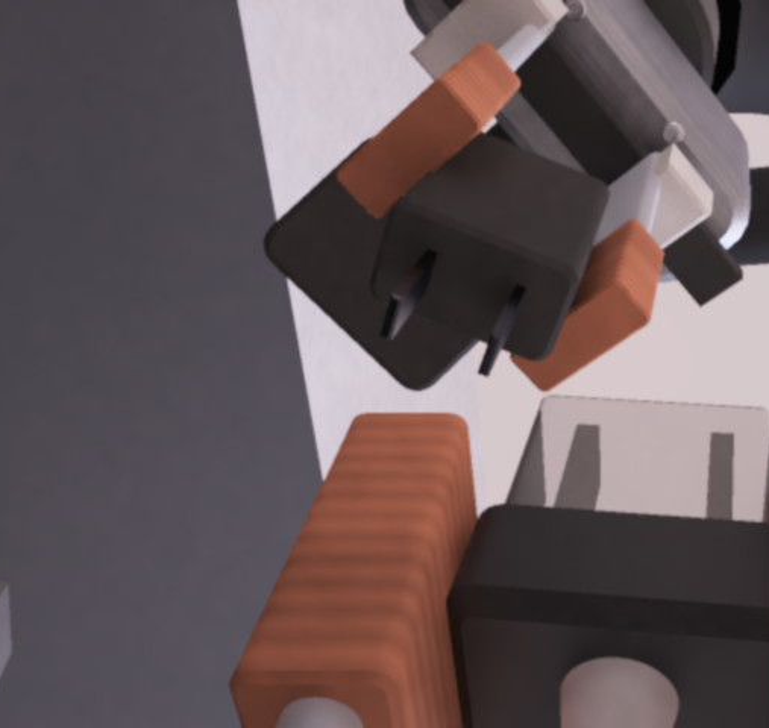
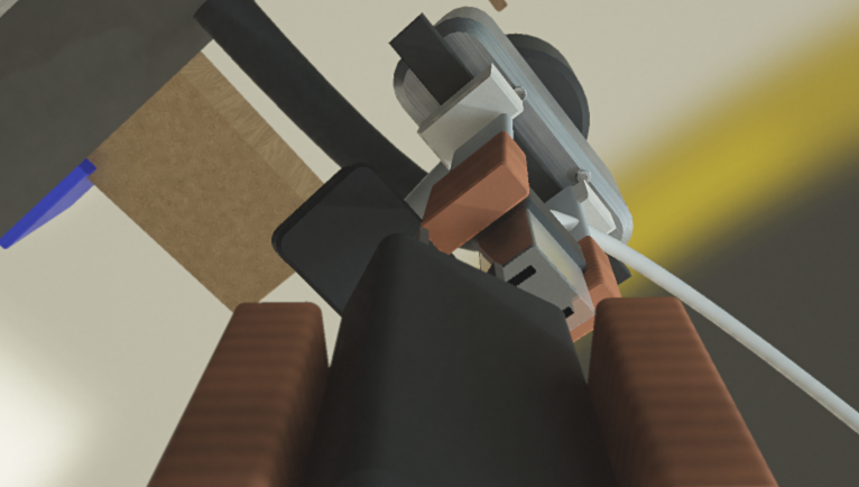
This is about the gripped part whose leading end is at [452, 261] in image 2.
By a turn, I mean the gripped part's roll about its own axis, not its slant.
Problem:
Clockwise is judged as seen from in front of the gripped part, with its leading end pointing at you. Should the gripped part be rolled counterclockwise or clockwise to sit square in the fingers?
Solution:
Clockwise
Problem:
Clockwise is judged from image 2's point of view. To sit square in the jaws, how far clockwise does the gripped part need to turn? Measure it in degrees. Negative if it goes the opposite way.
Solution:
-29
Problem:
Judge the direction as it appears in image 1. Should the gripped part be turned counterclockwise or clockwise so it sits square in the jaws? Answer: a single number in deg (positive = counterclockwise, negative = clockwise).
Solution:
-29
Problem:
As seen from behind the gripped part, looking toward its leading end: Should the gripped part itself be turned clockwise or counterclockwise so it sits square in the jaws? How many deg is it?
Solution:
Counterclockwise, 29 deg
